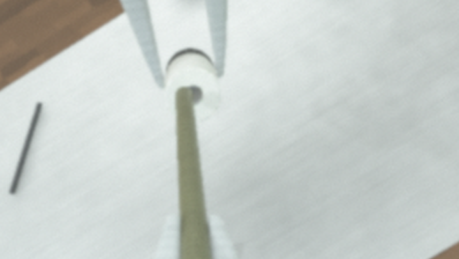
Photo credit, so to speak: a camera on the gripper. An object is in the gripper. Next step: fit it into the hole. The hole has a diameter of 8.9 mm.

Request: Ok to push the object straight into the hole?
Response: Not yet. Swing the object's rear end 3 deg to the near side, pivoting on its tip. Move the object 3.9 mm right and 2.8 mm to the far side. Then slide it straight in.
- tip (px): [183, 95]
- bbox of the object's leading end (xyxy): [174, 86, 192, 103]
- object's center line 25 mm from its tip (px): [185, 116]
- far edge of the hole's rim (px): [194, 105]
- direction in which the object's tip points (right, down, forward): [-0.01, -0.48, 0.88]
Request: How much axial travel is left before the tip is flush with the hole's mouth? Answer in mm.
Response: Unclear at this size: roughly 0 to 23 mm. A closer look would help.
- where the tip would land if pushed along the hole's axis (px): [183, 90]
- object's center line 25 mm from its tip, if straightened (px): [185, 113]
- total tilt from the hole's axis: 3 deg
